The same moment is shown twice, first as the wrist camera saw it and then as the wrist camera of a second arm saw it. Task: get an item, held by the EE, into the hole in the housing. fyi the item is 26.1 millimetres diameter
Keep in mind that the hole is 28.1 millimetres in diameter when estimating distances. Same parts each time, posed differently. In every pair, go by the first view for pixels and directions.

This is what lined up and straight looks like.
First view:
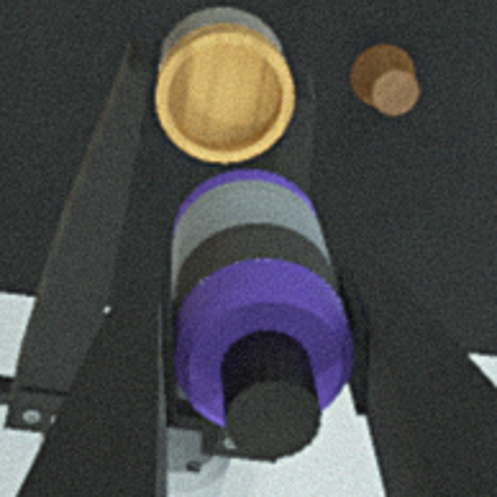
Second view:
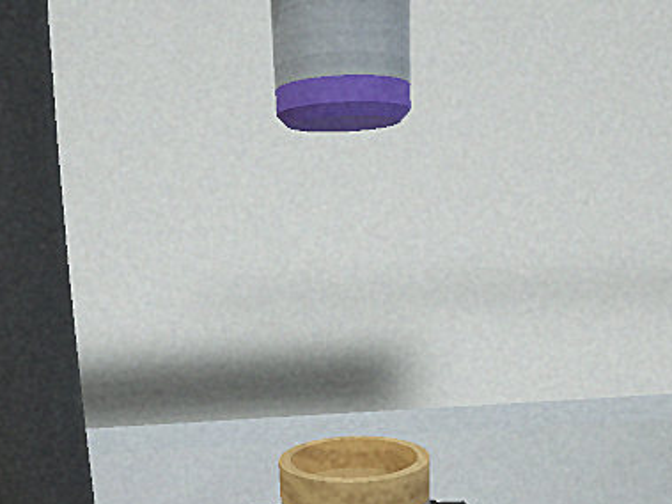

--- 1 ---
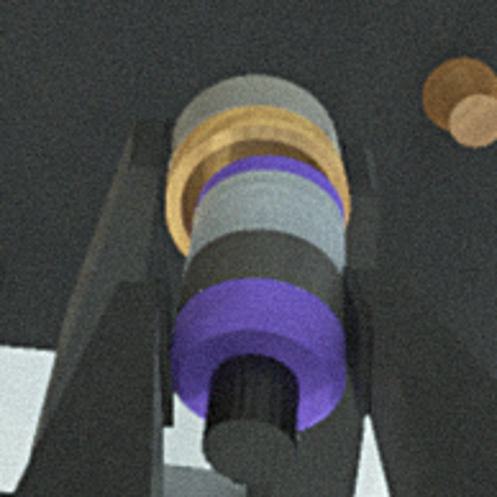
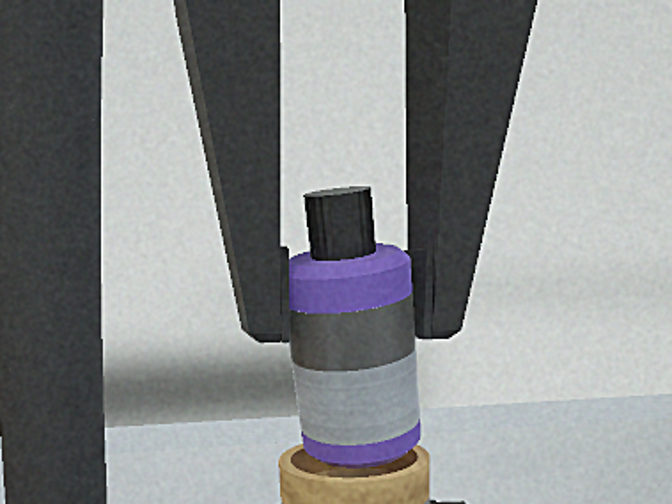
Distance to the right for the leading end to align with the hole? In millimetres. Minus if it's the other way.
-2.3
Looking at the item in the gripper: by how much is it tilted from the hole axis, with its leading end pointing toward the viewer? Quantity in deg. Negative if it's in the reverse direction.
6.8
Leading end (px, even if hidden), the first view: (270, 209)
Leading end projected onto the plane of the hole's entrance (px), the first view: (270, 203)

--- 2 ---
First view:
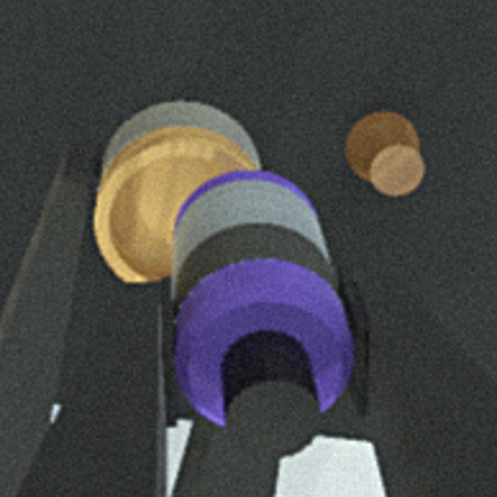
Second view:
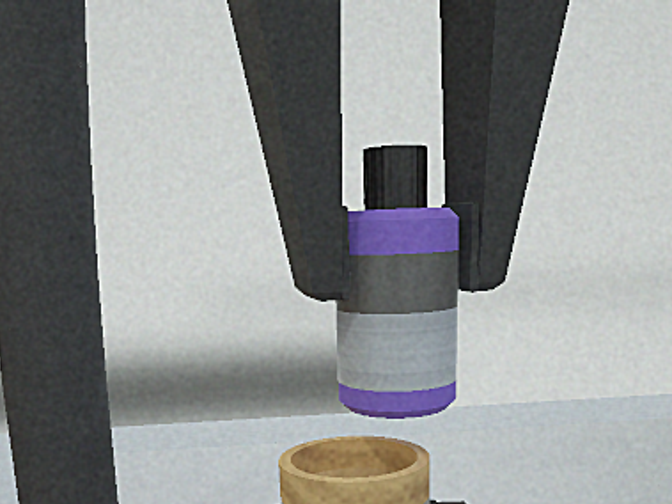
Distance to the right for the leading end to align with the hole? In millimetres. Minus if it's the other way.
-11.4
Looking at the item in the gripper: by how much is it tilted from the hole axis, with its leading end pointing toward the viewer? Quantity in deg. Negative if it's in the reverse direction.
0.8
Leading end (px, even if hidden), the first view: (245, 230)
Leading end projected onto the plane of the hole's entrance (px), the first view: (241, 207)

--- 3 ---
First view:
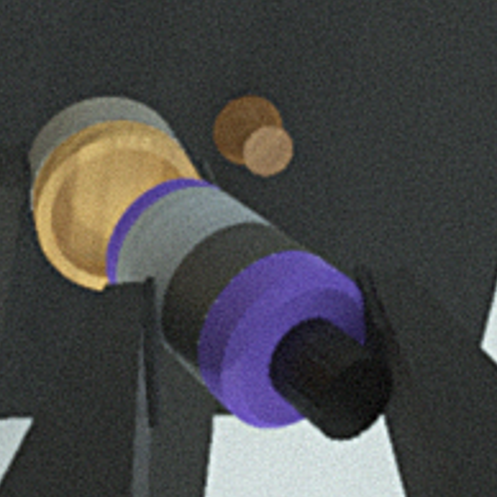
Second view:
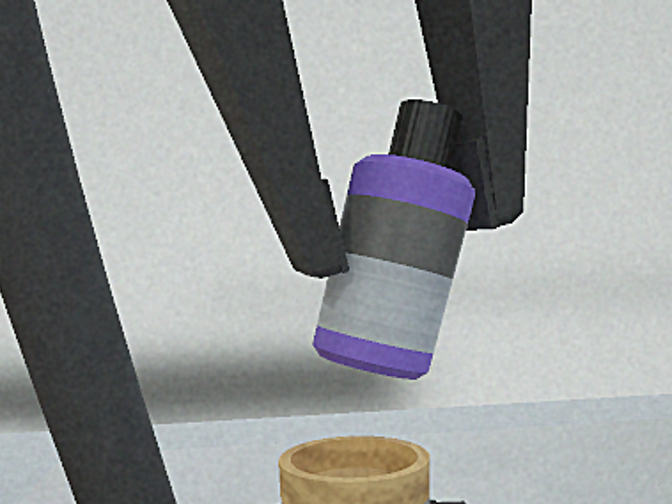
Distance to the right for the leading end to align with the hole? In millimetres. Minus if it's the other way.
-5.5
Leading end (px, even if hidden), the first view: (167, 242)
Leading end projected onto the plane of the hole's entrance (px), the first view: (146, 198)

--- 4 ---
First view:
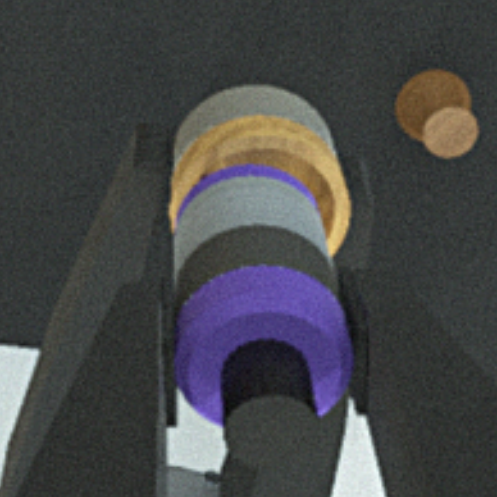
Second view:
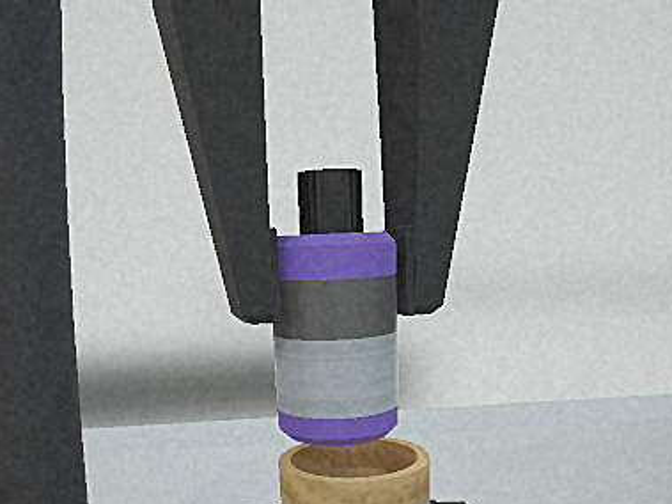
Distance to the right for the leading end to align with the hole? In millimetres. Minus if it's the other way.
2.6
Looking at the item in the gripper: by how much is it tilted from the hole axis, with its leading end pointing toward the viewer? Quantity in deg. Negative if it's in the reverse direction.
0.0
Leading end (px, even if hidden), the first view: (247, 223)
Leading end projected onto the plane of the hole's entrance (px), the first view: (245, 207)

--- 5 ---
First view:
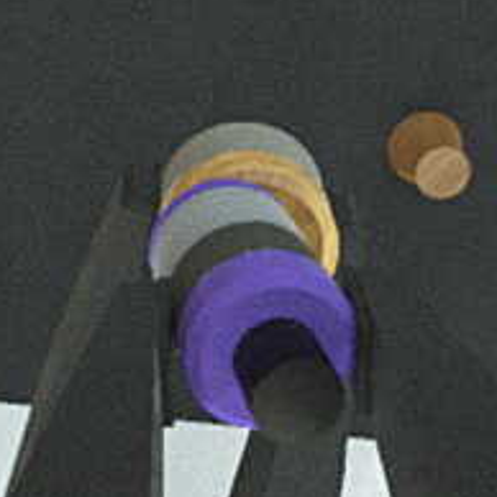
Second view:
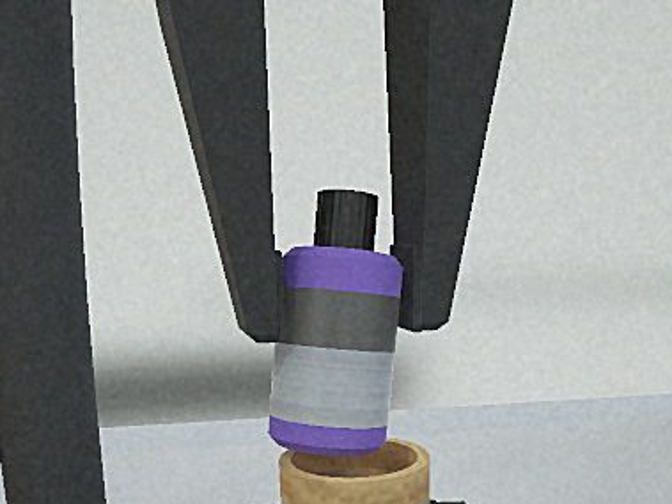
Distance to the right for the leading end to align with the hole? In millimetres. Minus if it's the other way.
5.2
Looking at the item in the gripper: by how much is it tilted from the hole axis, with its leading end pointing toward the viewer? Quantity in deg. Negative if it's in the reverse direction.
-4.3
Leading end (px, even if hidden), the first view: (219, 242)
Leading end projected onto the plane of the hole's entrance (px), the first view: (218, 237)
